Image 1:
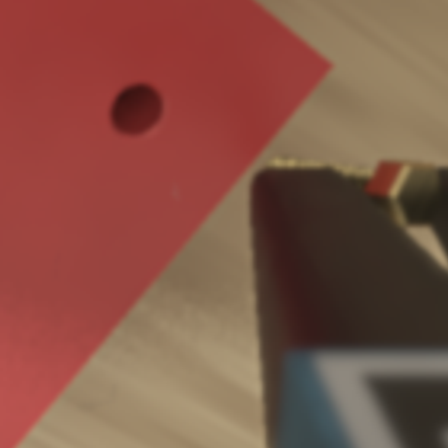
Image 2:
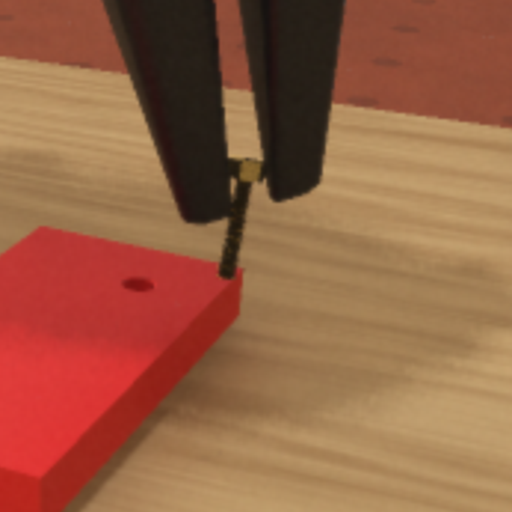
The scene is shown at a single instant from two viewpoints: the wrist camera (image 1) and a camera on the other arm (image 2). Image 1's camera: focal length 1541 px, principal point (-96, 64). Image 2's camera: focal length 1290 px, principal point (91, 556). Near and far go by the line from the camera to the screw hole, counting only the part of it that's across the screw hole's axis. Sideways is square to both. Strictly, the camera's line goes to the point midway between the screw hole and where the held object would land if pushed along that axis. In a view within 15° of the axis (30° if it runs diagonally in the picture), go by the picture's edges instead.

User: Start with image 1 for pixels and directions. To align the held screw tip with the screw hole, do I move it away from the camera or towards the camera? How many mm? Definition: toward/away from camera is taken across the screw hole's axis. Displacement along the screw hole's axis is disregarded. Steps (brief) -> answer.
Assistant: Image 1: tip at (275, 173), screw hole at (138, 111)
Image 2: tip at (225, 278), screw hole at (138, 283)
Let g be the gap along the axis, d the offset away from image 1's camera, and s the offset downward in image 1
s ≈ -3.7 mm
In image 1 it looks 11.6 mm out along the axis: 0.5 g + 0.87 d + 0.03 s = 11.6
In image 2 it looks 1.3 mm out along the axis: 0.91 g - 0.19 d - 0.36 s = 1.3
Solving: g = 2.5 mm, d = 12.0 mm
Answer: Towards, 12.0 mm
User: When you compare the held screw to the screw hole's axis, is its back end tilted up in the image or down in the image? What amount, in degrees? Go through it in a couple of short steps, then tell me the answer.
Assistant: Tip at (275, 173)
10 mm back along its center line: (358, 186)
If it were straight, that would be at (334, 224)
The difference has a component of 44.4 px up in the image
At about 13.19 px/mm, that's 44.4 / 13.19 = 3.4 mm
Its back end leans asin(3.4 / 10) = 20° that way, so its tip points down in the image
Answer: Up, 20°
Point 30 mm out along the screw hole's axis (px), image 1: (312, 276)
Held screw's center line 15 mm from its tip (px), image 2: (246, 170)
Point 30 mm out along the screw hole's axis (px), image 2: (148, 72)
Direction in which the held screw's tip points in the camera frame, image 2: [-0.16, 0.94, 0.30]
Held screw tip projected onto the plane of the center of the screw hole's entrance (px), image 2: (224, 294)
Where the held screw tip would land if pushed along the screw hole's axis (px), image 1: (263, 162)
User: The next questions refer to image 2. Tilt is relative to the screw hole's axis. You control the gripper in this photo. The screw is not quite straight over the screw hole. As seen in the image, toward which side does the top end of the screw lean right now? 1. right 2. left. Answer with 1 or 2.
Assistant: 1
